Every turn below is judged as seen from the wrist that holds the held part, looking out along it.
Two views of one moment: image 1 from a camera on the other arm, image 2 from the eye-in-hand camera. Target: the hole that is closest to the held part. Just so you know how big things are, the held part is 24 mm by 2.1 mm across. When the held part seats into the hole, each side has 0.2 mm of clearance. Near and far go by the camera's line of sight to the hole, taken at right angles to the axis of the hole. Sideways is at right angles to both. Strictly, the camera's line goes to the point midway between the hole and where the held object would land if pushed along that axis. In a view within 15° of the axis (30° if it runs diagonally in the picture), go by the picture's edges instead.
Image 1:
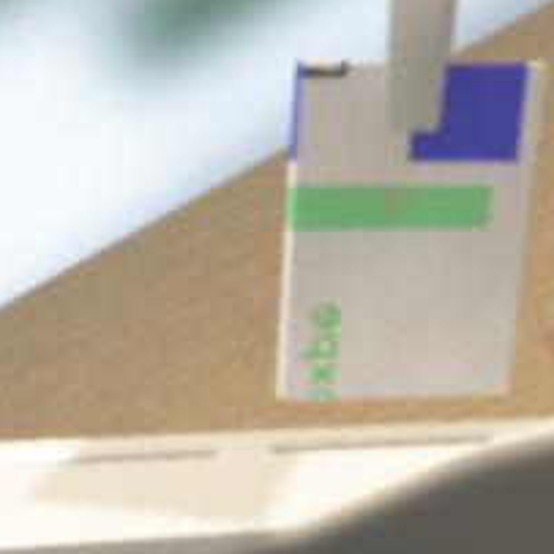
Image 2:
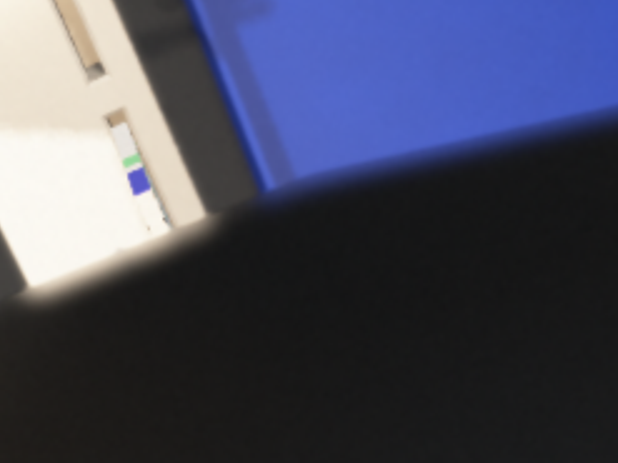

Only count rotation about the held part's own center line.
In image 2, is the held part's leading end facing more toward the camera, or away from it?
away
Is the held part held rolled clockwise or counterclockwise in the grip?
counterclockwise
